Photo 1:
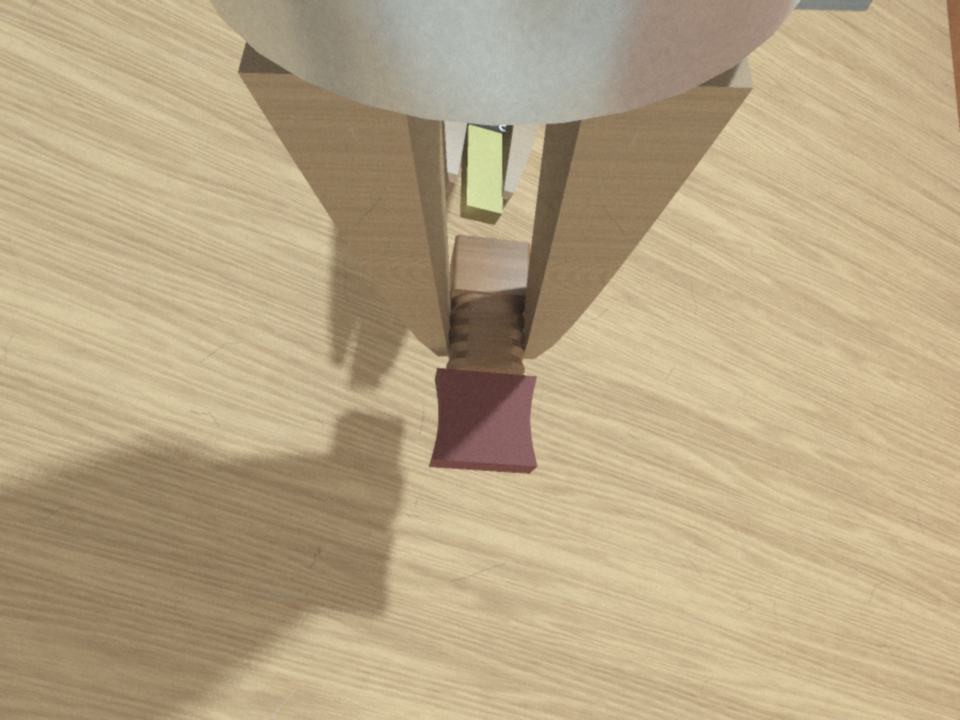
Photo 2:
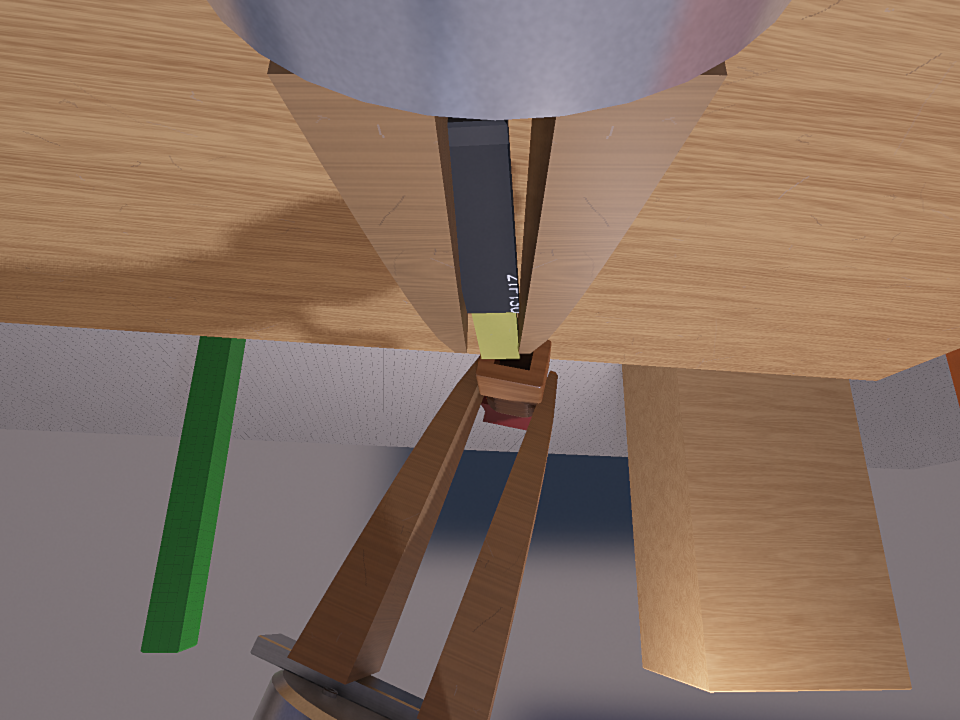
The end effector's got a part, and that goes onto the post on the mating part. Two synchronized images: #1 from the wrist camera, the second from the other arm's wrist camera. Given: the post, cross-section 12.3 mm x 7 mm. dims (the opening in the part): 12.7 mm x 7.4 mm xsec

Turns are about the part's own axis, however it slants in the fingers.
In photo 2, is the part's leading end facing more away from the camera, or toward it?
Toward

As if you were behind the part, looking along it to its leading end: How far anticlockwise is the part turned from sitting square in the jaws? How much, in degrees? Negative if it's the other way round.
-8

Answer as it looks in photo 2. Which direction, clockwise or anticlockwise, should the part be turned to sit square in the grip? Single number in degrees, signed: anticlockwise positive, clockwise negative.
-8

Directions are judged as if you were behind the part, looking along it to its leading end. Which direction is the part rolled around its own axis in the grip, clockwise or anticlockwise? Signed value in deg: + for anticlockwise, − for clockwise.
-8

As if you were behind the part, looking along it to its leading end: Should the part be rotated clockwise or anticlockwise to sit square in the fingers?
Anticlockwise
